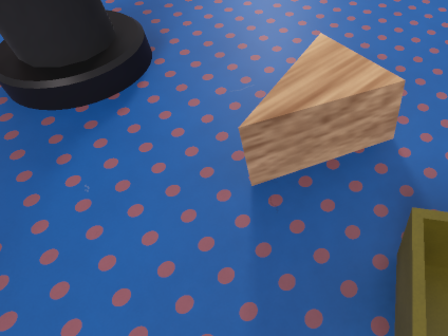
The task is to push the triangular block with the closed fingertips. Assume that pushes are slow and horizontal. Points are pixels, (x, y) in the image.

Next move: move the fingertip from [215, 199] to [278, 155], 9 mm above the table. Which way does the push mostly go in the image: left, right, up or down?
right

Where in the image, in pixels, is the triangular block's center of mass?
[325, 107]

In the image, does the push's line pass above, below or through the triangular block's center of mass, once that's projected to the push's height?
Through it

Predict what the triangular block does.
It slides along with almost no turn.
